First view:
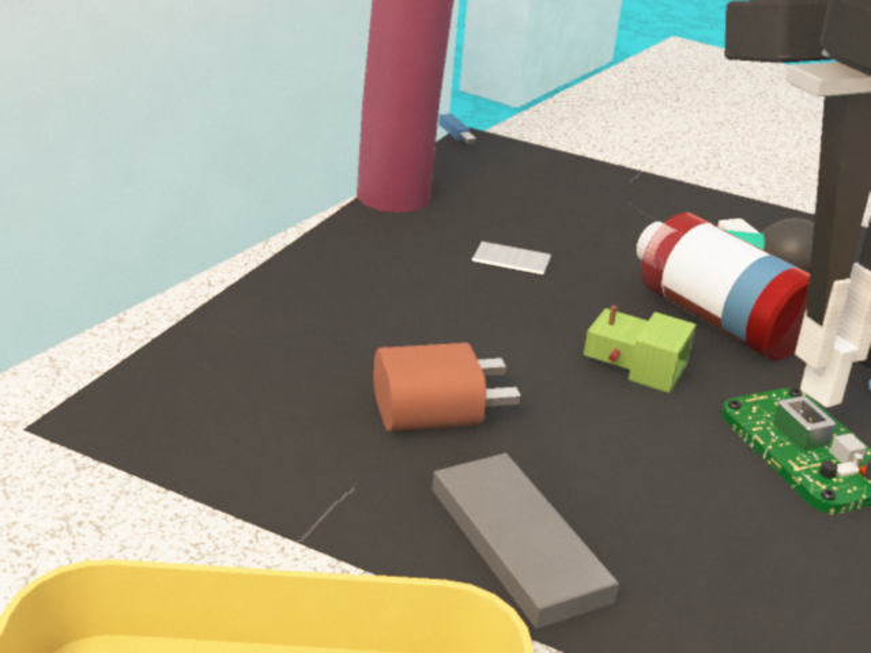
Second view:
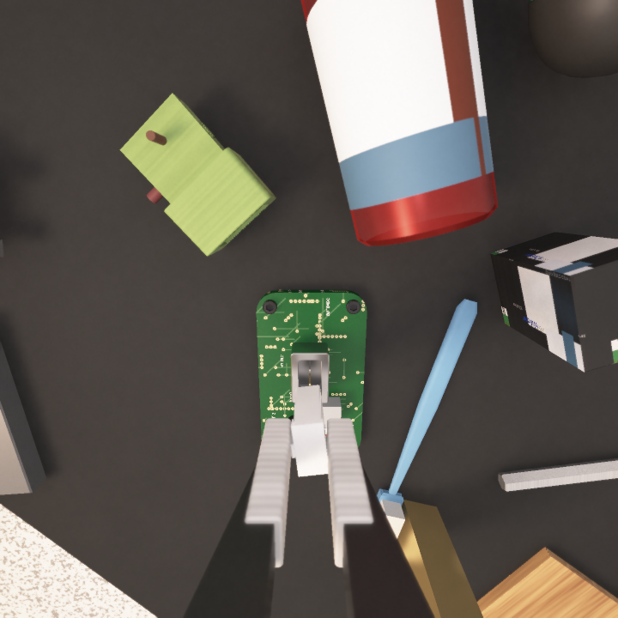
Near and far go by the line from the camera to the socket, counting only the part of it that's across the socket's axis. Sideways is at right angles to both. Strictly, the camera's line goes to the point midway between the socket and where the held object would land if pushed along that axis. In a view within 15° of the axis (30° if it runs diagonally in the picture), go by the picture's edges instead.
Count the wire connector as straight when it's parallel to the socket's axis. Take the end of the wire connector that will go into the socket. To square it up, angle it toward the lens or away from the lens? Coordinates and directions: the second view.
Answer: Toward the lens

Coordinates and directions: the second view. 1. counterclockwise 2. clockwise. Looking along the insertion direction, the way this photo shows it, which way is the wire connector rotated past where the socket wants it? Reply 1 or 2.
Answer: 1

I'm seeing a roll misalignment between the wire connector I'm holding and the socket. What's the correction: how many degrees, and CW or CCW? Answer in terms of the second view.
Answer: 7° CW

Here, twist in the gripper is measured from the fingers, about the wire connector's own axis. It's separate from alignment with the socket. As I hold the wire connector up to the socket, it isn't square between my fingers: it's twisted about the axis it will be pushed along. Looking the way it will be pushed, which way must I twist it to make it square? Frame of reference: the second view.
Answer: Clockwise

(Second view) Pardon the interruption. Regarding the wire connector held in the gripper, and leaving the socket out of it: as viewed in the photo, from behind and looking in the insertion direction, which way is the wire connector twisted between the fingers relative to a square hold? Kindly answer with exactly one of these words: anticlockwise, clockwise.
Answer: anticlockwise

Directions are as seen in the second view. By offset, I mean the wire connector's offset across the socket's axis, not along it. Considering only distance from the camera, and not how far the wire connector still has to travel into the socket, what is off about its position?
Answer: It is too far from the camera
